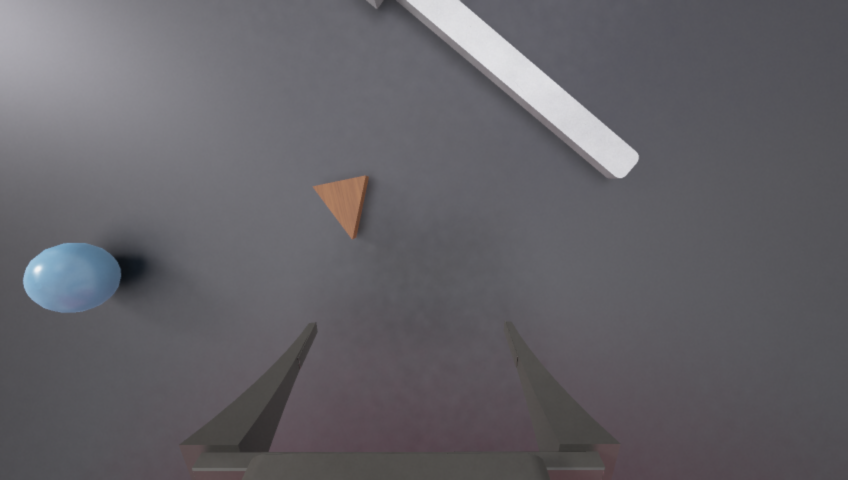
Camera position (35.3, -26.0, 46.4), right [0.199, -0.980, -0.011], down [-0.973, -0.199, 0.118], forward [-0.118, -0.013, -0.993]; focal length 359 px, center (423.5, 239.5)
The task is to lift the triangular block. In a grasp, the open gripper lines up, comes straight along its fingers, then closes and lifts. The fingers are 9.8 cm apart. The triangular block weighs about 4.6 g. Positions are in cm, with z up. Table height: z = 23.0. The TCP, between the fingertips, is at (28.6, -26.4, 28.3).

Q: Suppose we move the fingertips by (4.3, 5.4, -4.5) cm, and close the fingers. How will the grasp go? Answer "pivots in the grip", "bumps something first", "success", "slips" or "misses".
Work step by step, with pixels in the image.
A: Open fingertips: (267, 220) and (421, 219)
Their height above the table: 0.7 cm
Way in: clear.
The fingers overlap it by 0.6 cm from their tips.
Width at the pads: 1.3 cm
Once gripped, the pads press on it about 25° from head-on.
Weight: about 4.6 g
Center of mass: (345, 200)
The pads can hold that.
Answer: success

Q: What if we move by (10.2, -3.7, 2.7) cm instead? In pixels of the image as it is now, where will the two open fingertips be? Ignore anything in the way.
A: (423, 137) and (659, 133)

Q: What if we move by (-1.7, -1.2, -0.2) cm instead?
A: (334, 359) and (517, 358)
